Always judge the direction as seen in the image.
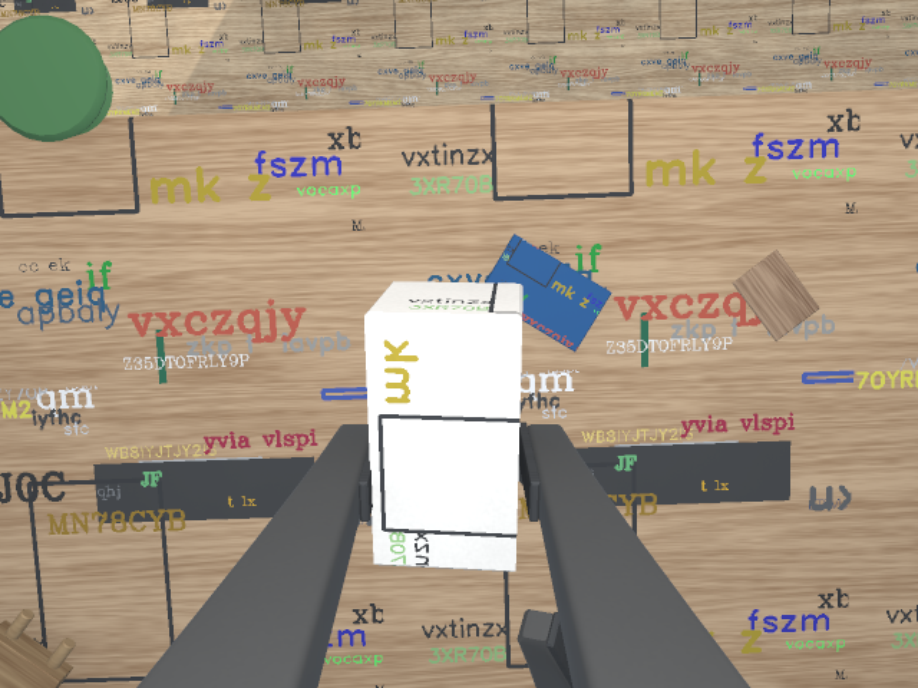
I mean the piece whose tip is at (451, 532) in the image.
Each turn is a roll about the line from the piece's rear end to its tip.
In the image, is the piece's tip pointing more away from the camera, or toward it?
away

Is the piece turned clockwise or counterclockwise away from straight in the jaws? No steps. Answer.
clockwise

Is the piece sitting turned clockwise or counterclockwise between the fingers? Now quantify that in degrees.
clockwise, 4.9 degrees
